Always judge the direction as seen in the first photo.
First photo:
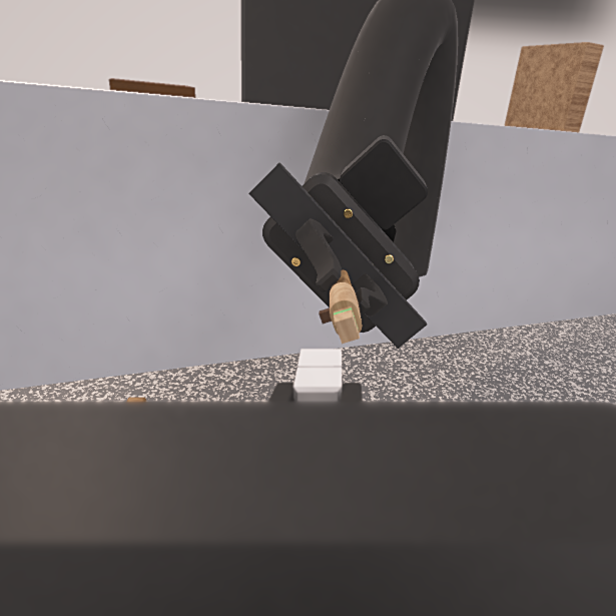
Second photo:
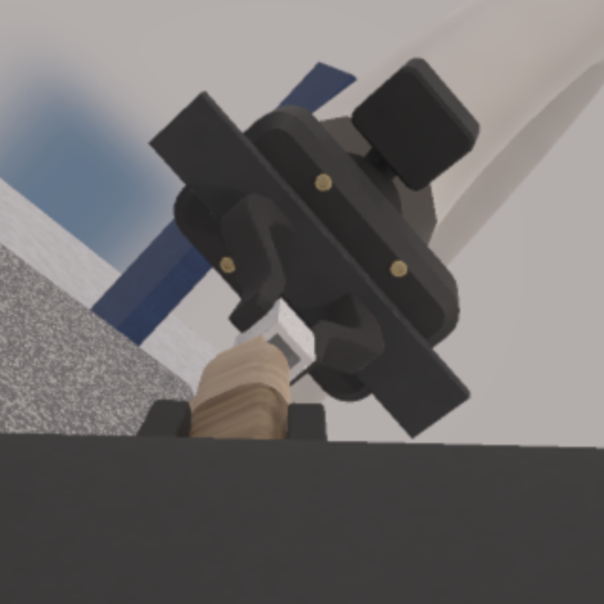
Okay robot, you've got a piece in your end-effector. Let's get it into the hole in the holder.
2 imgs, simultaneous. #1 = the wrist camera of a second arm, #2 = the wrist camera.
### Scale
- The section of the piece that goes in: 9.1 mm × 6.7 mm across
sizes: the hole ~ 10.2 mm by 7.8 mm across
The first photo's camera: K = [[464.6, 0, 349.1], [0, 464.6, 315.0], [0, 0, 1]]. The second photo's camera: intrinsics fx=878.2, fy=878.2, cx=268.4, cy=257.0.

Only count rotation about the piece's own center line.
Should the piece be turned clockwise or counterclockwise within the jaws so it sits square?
Counterclockwise
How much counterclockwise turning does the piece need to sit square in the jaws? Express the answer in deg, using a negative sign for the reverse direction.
+25
